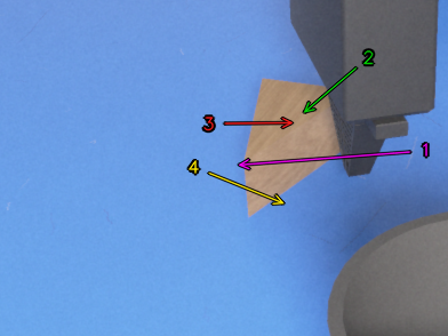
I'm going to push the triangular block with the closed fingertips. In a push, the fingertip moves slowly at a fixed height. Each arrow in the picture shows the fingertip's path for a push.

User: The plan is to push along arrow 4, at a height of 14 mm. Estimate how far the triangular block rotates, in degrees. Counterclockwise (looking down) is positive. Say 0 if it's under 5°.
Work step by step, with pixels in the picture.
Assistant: The push goes from (209, 173) to (282, 202).
In the picture, it goes mostly right.
The center of mass is at (290, 133).
The push's line passes below the center of mass.
Pushing right, below the center of mass, turns it counterclockwise.
Answer: 19
